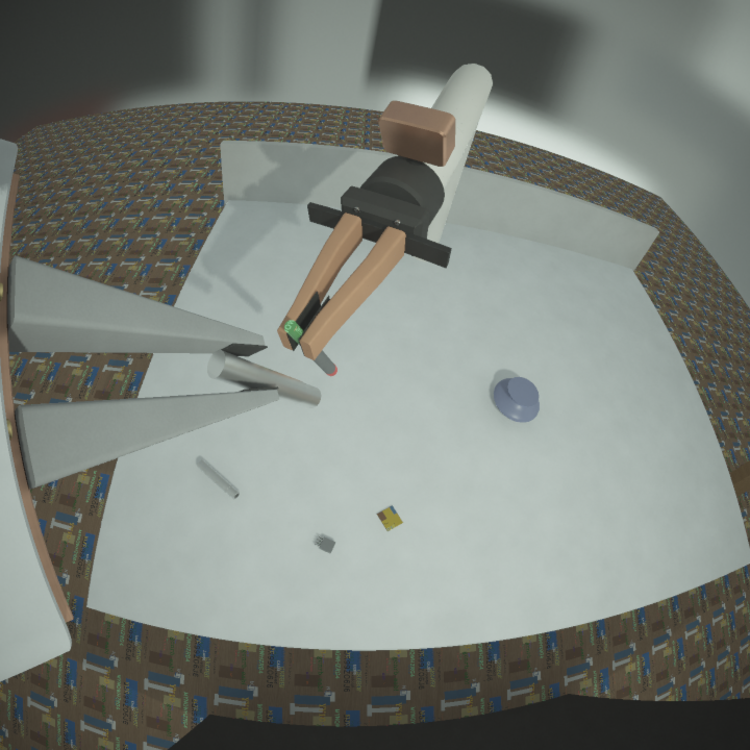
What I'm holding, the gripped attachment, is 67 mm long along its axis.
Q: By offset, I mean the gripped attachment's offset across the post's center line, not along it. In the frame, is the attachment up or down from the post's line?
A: It's down from the line in the frame.
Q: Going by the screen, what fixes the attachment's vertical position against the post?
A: Bring it higher
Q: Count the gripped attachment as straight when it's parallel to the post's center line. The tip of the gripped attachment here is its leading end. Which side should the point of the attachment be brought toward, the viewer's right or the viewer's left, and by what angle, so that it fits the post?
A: The viewer's left, 23°
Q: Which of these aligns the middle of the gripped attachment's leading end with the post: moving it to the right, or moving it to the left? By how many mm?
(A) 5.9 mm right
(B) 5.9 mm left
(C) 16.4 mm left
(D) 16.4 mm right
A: C
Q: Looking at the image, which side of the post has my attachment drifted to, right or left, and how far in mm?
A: Right, 16.4 mm
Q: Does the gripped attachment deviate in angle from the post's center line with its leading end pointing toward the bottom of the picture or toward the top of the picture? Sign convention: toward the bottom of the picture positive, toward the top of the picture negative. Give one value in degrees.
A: +3
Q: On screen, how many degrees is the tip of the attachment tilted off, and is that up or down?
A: 3°, down
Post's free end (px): (290, 326)
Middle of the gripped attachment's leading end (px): (312, 397)
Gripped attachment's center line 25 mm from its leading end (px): (281, 387)
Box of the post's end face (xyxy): [284, 320, 296, 332]
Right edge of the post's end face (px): (296, 326)
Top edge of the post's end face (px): (290, 320)
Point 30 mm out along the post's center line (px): (272, 307)
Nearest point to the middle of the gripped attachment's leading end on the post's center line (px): (289, 325)
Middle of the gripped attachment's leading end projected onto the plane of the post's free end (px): (314, 398)
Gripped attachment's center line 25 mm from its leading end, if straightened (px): (298, 388)
